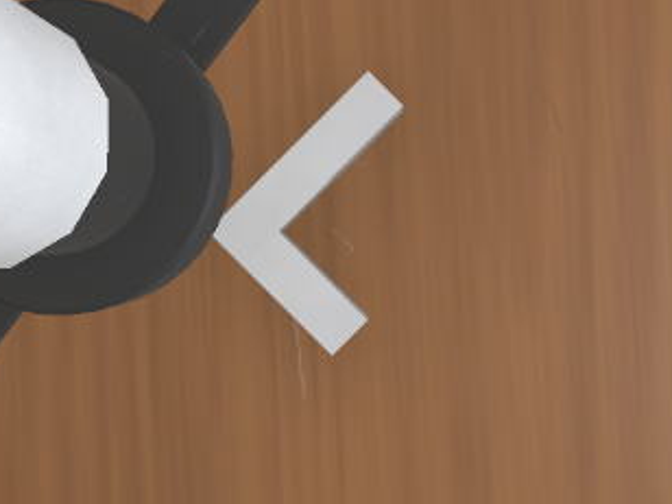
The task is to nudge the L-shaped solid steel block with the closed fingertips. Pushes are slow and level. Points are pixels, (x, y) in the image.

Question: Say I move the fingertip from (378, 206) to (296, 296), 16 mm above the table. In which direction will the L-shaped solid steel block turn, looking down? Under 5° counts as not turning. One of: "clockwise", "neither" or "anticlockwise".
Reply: clockwise
